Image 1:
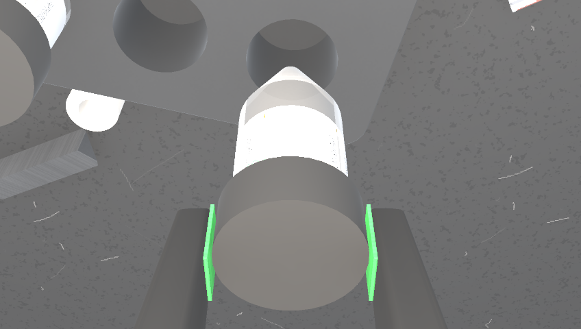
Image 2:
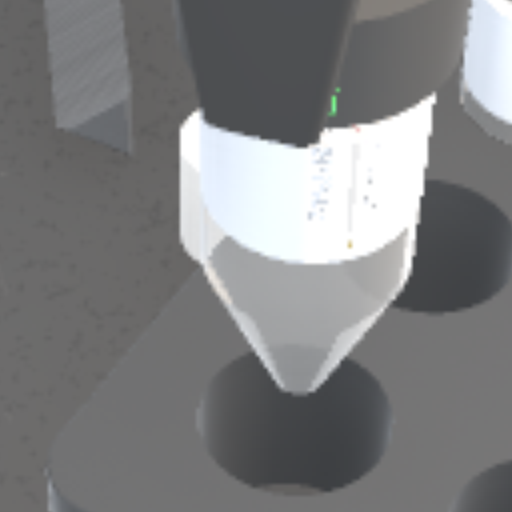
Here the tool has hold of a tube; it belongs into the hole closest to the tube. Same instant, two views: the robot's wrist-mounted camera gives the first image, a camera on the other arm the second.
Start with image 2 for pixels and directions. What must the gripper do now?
It's lined up and straight, so slide it straight in.
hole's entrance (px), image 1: [291, 61]
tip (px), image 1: [290, 76]
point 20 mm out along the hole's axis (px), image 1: [290, 99]
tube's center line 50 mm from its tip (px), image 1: [290, 193]
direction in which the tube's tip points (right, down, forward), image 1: [0.00, -0.62, 0.79]
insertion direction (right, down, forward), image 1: [0.02, -0.62, 0.79]
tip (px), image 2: [298, 375]
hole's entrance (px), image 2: [295, 418]
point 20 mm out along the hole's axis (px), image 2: [302, 314]
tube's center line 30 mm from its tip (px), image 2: [309, 208]
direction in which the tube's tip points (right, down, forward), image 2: [-0.01, 0.49, 0.87]
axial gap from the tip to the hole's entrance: 8.3 mm
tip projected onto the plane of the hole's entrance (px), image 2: [296, 416]
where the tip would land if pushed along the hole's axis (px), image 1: [291, 61]
